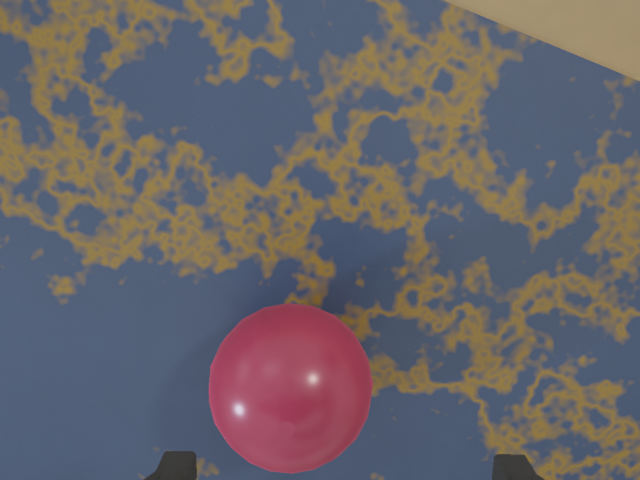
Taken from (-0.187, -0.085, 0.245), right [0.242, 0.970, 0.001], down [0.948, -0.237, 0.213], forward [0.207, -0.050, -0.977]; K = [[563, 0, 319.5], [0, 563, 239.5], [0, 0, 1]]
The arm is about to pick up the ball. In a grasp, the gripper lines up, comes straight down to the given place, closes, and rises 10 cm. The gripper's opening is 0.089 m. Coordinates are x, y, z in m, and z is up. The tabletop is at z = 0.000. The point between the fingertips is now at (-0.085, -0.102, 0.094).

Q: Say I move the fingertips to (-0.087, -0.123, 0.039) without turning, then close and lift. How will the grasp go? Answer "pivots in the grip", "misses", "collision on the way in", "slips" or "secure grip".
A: secure grip

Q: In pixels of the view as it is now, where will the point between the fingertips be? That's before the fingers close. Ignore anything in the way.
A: (286, 390)
